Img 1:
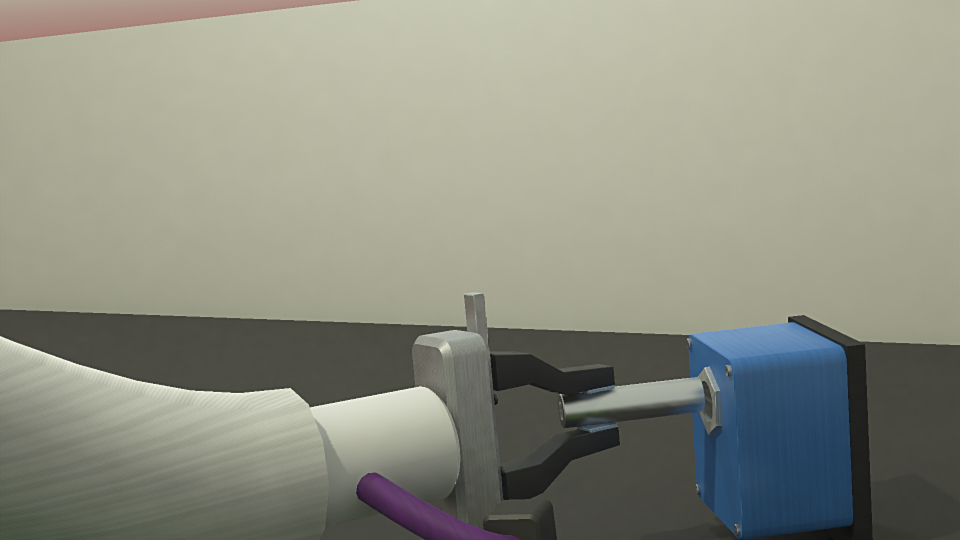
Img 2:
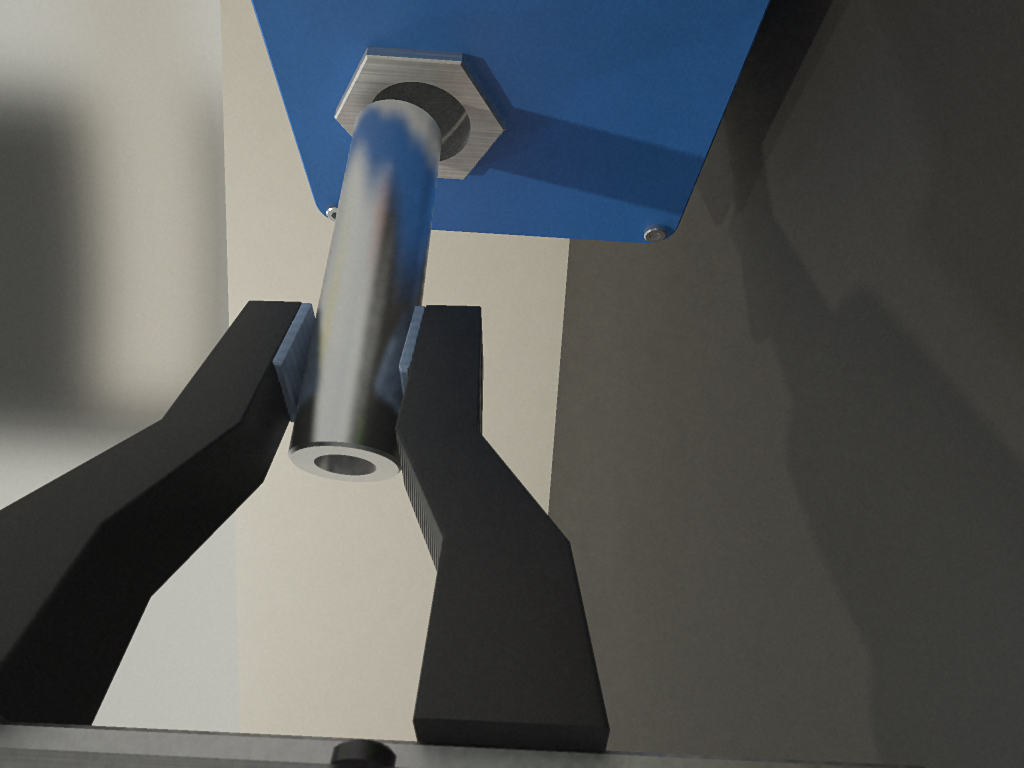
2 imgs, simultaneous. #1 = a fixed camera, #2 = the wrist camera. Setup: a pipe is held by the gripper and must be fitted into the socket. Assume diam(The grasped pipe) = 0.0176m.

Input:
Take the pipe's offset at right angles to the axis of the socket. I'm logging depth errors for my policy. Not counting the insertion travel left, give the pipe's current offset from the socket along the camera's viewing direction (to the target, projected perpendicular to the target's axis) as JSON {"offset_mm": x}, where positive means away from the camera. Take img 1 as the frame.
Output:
{"offset_mm": -1.1}
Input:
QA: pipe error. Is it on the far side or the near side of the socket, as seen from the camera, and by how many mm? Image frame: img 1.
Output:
Near side, 1.1 mm
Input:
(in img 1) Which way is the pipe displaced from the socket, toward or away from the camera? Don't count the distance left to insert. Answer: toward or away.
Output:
toward
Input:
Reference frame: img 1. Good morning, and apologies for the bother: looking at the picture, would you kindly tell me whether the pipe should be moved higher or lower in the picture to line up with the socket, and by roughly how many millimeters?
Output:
Lower, by 3.9 mm
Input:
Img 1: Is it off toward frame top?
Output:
Yes
